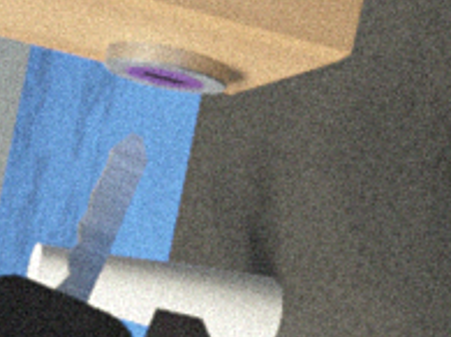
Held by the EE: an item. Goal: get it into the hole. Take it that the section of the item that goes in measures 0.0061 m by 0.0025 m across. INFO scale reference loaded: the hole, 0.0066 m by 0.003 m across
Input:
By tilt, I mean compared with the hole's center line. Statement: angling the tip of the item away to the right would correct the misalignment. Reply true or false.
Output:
false
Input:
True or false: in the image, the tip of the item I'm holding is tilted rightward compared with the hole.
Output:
True
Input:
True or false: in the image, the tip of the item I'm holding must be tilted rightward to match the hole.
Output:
False
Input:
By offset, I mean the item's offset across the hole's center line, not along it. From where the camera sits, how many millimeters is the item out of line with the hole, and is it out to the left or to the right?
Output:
2.4 mm, to the left
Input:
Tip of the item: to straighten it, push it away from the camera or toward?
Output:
Toward
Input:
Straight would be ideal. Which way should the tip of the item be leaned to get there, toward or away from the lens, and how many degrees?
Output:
Toward the lens, 7°
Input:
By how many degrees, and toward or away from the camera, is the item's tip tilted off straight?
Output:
7 degrees, away from the camera.
